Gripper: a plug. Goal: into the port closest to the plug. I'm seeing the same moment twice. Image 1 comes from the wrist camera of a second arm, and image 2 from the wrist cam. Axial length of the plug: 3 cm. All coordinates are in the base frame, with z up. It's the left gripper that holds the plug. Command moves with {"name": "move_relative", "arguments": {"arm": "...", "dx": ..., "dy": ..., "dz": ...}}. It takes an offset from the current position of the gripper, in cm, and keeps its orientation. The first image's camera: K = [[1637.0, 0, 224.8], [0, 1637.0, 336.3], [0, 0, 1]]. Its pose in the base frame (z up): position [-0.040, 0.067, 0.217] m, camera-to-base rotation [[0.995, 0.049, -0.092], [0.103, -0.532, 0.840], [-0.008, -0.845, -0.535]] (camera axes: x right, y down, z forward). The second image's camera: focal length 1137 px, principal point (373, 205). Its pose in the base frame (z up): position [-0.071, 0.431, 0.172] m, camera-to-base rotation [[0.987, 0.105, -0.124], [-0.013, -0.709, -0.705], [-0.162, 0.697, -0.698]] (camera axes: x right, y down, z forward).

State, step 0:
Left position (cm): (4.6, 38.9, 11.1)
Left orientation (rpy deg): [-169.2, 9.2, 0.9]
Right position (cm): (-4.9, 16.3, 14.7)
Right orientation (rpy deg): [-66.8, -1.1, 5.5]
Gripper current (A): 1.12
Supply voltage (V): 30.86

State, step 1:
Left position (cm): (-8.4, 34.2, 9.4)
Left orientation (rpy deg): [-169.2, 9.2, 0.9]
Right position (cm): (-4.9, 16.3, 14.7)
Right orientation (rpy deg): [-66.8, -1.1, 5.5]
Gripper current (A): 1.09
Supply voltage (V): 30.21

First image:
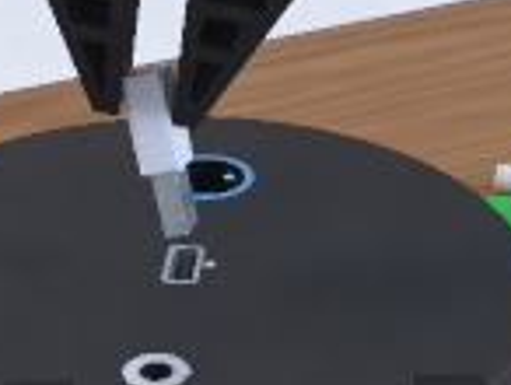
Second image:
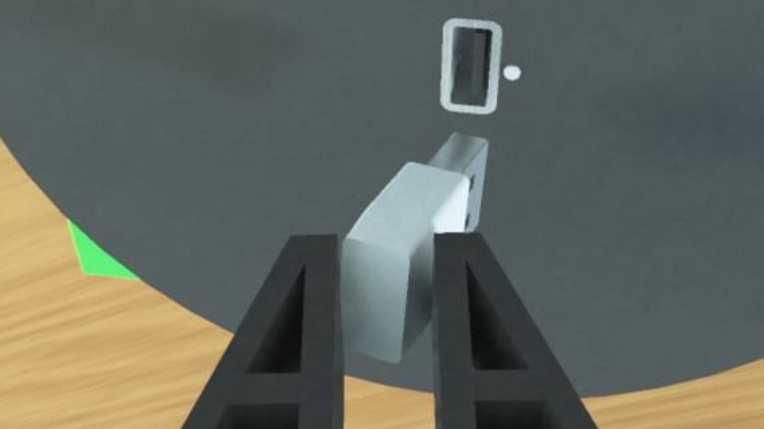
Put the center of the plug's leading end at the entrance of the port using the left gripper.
{"name": "move_relative", "arguments": {"arm": "left", "dx": -0.1, "dy": 0.8, "dz": -1.2}}
